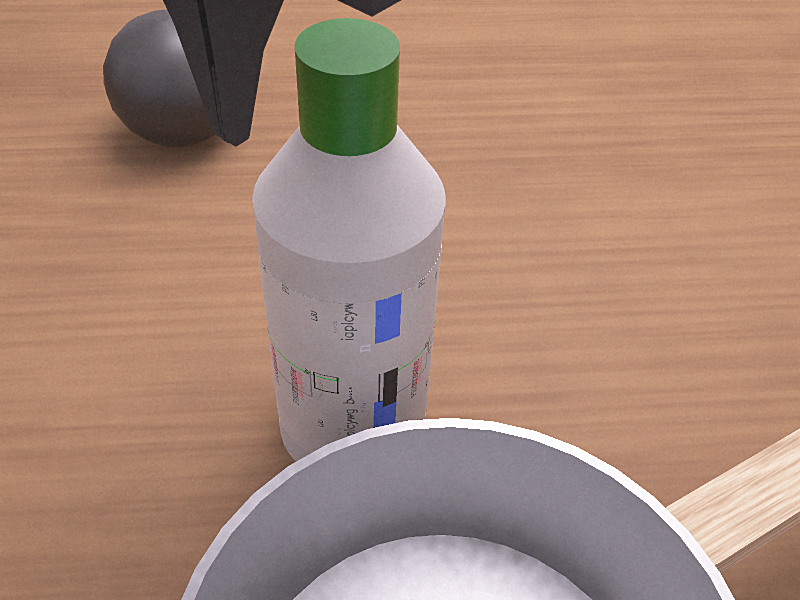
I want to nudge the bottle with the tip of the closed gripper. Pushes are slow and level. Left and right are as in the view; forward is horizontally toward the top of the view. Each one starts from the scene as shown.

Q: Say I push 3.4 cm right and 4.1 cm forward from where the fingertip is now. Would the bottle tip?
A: Yes

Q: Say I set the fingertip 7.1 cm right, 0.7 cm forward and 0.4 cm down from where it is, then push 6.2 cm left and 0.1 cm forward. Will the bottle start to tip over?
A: Yes

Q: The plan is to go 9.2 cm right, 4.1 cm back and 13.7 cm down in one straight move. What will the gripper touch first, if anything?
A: The bottle

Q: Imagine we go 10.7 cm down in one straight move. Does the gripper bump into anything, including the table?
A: Yes
